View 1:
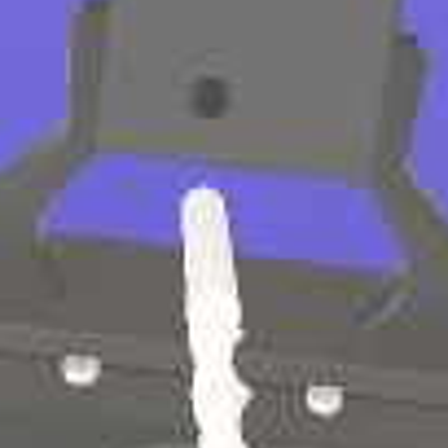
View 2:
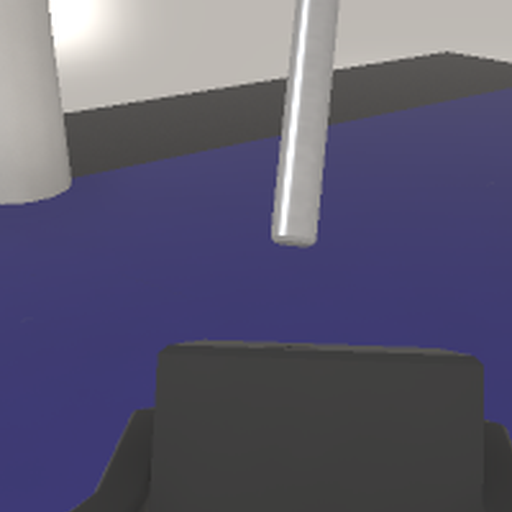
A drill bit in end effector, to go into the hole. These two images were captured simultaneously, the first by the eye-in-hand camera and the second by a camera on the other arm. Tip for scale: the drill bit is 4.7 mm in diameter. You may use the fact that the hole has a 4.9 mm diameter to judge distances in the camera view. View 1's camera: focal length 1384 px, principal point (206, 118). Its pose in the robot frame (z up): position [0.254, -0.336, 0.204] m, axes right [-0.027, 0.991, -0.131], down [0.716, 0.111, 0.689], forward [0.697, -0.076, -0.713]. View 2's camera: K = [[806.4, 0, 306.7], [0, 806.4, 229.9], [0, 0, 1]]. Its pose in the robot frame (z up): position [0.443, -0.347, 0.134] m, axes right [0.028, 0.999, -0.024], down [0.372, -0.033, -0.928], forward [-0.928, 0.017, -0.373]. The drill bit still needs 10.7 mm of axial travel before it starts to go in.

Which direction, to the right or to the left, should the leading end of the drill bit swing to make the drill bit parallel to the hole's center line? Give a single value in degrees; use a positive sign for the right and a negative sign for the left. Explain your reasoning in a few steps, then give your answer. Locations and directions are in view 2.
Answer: Leading end at (292, 243)
20 mm back along its center line: (312, 57)
If it were straight, that would be at (300, 54)
The difference has a component of 12.1 px to the right
At about 9.49 px/mm, that's 12.1 / 9.49 = 1.3 mm
Its rear end leans asin(1.3 / 20) = 4° that way, so its leading end points to the left
Final answer: 4

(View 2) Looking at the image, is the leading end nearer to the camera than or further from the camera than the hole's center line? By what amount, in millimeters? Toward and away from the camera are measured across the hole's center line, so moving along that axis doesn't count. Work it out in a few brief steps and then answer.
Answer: View 2: leading end at (292, 243), hole at (286, 346)
View 1: leading end at (203, 206), hole at (210, 99)
Let g be the gap along the axis, d the offset away from view 2's camera, and s the offset to the right in view 2
s ≈ 0.2 mm
In view 2 it looks 10.4 mm out along the axis: 1.0 g + 0.03 d = 10.4
In view 1 it looks 11.8 mm out along the axis: 0.26 g - 0.96 d - 0.03 s = 11.8
Solving: g = 10.7 mm, d = -9.4 mm
Final answer: Nearer, 9.4 mm
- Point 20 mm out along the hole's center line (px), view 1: (204, 149)
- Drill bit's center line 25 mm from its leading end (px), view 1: (211, 289)
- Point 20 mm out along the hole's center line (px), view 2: (293, 171)
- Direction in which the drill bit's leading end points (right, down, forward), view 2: [-0.10, 0.98, -0.15]
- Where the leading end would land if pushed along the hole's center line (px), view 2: (288, 349)
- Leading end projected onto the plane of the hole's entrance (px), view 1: (206, 175)

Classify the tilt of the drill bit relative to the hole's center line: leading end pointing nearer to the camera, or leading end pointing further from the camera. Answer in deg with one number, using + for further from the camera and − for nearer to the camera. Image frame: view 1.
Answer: 2

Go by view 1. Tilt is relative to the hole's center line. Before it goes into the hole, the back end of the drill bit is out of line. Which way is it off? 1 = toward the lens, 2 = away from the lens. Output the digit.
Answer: 1

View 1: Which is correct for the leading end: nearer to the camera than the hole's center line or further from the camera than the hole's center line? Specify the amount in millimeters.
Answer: Further, 9.4 mm
